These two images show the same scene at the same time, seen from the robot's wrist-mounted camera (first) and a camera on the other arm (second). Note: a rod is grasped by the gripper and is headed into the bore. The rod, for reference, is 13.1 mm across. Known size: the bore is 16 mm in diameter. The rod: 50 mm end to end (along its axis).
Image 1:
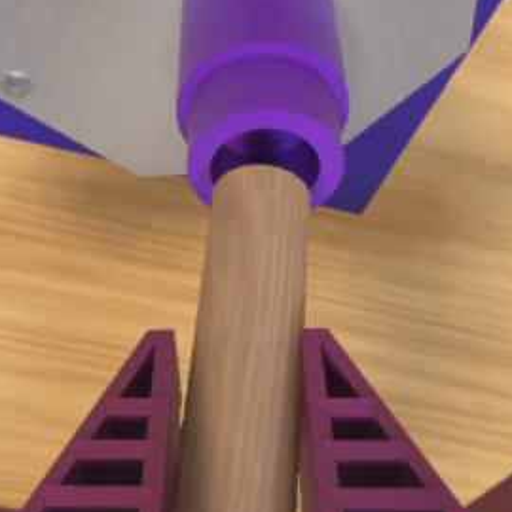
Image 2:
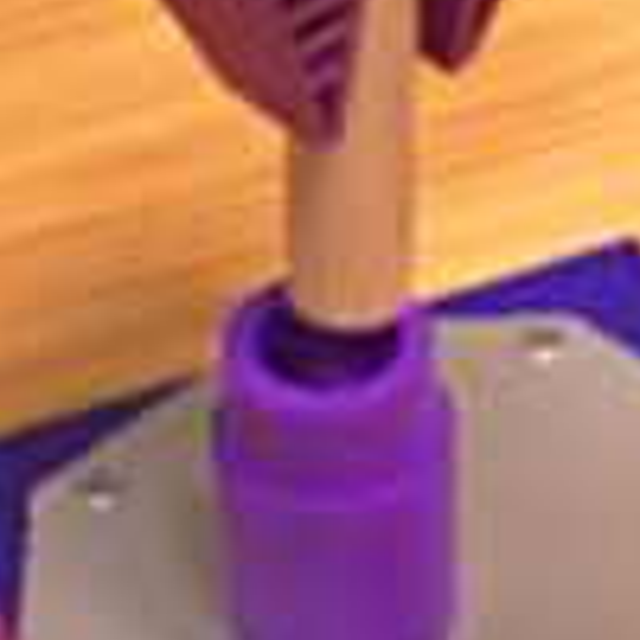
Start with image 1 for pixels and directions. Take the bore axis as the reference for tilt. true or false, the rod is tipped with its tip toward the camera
true
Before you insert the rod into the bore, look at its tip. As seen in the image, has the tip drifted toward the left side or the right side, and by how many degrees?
The right side, 6 degrees
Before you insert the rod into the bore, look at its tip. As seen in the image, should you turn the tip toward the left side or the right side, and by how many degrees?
The left side, 6 degrees
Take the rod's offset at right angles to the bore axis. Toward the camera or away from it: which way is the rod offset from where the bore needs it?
Toward
